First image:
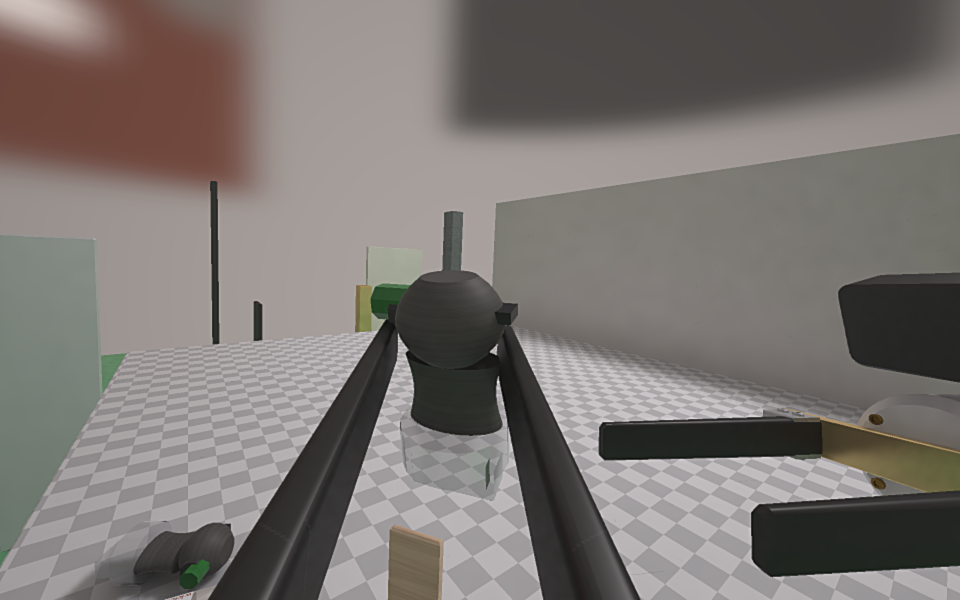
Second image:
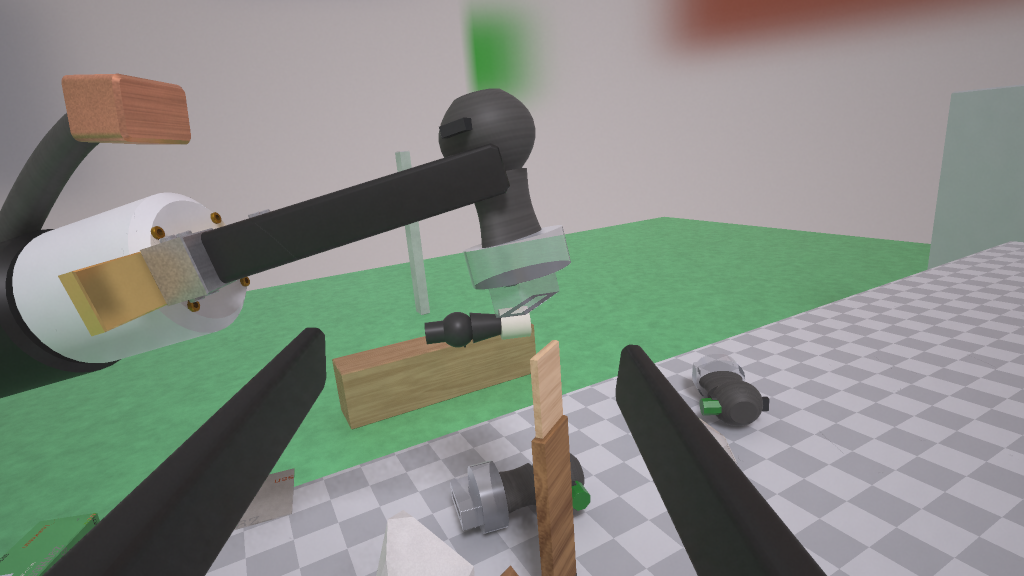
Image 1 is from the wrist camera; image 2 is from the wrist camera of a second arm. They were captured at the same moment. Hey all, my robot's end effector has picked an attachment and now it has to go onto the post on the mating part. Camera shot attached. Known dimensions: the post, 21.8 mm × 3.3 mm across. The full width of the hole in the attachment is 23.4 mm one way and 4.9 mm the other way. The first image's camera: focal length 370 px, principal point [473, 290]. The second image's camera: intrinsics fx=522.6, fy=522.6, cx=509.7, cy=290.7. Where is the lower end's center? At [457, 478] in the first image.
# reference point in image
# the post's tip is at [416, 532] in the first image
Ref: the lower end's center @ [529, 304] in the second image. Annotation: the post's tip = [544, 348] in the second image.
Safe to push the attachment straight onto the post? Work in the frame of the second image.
Not yet. Swing the attachment's tail end 10° right and 5° to the near side, pivoting on its lower end. Shift the attachment 4.8 mm right and 14.8 mm to the far side. Then push it straight on.
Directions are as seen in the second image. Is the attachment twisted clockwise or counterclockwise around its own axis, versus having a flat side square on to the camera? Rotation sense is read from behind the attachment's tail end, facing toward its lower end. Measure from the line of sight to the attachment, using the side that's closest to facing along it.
clockwise
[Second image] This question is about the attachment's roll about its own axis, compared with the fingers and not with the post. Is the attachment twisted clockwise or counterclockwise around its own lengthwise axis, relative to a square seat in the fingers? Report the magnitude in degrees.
clockwise, 22°
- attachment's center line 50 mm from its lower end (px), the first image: [452, 355]
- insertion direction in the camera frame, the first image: [-0.04, 1.00, 0.08]
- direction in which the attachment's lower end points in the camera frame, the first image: [0.03, 0.97, 0.26]
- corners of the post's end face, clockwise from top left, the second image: [532, 357], [552, 339], [556, 340], [536, 357]
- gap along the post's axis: 24.3 mm
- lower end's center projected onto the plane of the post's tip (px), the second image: [533, 363]
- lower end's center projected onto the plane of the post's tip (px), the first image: [455, 540]
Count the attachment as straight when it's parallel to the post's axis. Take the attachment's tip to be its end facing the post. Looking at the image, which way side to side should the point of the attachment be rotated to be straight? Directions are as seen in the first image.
Left
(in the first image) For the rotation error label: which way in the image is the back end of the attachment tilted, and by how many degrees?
Left, 5°
